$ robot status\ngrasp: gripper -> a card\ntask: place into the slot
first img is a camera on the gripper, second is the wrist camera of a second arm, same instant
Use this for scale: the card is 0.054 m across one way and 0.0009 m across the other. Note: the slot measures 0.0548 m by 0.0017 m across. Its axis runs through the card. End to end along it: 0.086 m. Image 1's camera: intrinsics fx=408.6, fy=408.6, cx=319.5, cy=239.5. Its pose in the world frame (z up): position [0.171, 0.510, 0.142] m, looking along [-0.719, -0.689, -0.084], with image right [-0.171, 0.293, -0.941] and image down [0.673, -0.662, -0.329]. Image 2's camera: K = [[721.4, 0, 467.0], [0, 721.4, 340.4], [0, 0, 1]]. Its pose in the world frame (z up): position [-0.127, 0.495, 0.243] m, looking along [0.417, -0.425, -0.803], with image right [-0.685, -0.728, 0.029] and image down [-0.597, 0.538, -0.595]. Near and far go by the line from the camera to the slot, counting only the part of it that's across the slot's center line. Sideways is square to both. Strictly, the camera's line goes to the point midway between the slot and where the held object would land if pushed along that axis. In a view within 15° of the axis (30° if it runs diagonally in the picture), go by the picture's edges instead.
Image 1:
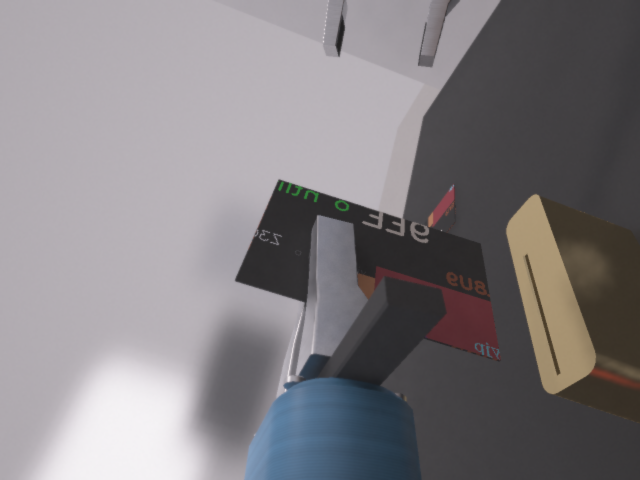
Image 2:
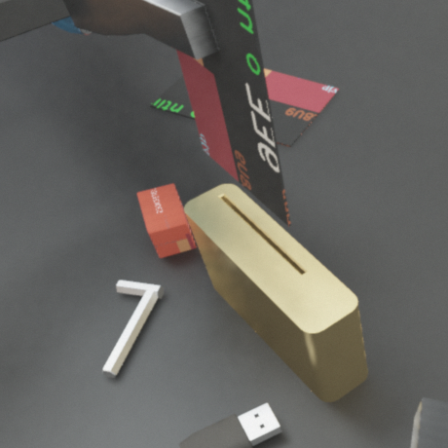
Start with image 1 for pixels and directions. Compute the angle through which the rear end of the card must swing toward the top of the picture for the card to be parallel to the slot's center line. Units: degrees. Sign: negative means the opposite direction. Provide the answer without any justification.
2
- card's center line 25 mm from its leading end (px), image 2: [232, 127]
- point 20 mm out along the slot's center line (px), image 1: [489, 288]
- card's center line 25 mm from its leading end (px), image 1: [423, 274]
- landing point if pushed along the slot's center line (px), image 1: [540, 312]
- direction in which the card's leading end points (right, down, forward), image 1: [0.95, 0.30, 0.05]

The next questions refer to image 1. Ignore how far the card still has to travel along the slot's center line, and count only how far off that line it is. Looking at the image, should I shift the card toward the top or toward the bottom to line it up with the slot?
Shift it toward the top of the image.

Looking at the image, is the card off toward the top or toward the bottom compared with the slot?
It's off toward the bottom of the image.

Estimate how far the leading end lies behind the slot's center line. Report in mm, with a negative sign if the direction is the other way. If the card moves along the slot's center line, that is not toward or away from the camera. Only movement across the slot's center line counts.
-2

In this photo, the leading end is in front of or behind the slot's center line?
in front
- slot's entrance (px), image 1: [538, 306]
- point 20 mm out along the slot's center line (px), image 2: [249, 192]

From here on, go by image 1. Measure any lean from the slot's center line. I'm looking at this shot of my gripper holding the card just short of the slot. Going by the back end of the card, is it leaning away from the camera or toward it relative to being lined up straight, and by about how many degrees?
Away from the camera, 2°

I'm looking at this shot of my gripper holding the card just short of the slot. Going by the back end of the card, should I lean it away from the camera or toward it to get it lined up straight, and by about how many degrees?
Toward the camera, 2°
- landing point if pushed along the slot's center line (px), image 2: [257, 228]
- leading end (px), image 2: [245, 186]
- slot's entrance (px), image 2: [261, 232]
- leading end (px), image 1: [489, 294]

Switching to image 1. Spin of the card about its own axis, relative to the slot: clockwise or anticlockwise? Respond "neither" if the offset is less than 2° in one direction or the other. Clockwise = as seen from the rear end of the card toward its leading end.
neither
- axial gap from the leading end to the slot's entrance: 20 mm
